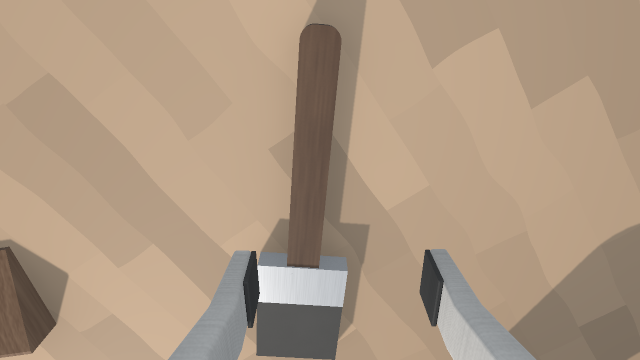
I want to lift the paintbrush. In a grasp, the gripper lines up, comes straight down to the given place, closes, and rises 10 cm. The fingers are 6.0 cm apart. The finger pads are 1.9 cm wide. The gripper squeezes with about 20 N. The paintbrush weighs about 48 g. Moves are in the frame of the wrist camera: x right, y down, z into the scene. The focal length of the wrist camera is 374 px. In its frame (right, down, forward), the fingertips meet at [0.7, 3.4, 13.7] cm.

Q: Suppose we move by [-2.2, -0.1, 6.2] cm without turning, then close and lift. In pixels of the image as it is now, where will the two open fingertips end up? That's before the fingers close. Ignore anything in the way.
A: [236, 241] and [349, 240]

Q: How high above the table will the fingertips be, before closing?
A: 1.4 cm

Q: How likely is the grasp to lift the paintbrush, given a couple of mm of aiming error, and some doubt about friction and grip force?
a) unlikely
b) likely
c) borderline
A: a

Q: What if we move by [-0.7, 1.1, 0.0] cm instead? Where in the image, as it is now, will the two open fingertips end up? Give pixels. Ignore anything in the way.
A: [240, 303] and [404, 302]

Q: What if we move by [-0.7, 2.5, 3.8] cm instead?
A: [256, 305] and [384, 304]
